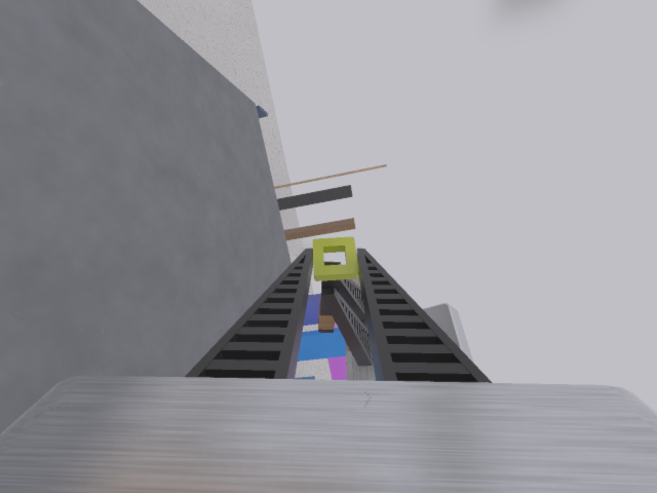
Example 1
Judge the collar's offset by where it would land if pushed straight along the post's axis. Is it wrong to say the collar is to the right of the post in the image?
No
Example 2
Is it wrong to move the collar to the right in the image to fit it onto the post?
Yes
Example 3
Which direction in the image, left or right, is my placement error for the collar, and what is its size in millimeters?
Right, 1.4 mm
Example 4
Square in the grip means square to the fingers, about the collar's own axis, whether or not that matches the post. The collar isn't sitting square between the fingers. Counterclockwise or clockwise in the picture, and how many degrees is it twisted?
Counterclockwise, 4°
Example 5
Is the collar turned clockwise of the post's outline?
No.
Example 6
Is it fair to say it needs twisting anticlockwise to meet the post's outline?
No
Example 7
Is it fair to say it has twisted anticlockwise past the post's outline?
Yes
